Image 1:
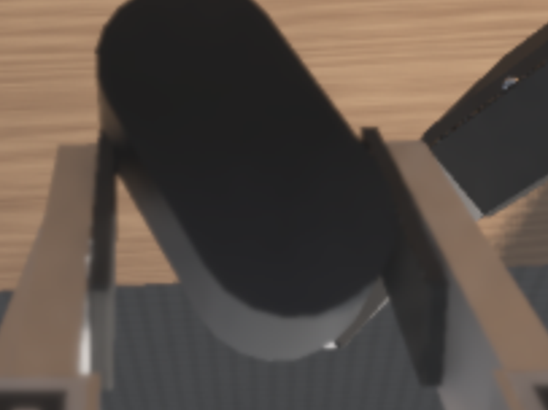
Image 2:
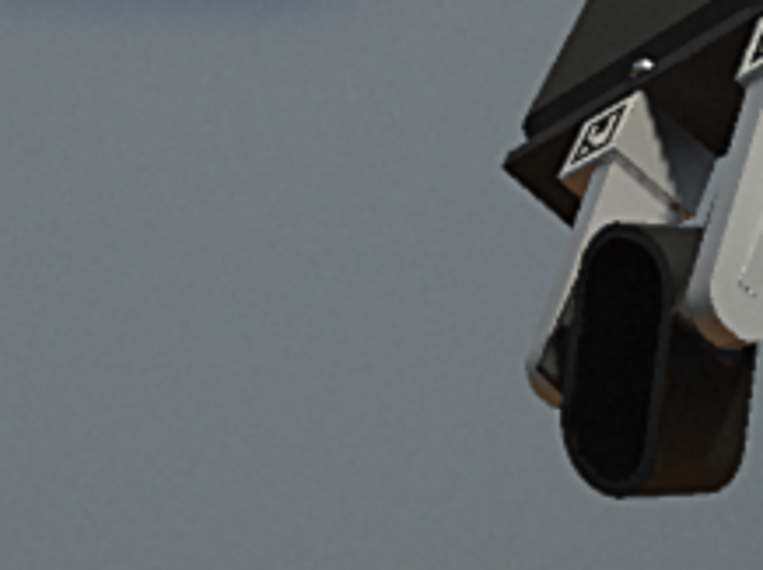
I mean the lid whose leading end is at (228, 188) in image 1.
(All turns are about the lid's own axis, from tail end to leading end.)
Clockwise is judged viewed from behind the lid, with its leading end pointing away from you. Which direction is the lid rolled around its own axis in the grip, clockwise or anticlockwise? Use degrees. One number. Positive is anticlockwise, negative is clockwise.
30

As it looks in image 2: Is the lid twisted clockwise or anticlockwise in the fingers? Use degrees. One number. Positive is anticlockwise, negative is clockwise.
-30

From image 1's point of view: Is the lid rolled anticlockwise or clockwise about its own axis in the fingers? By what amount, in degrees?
30° anticlockwise
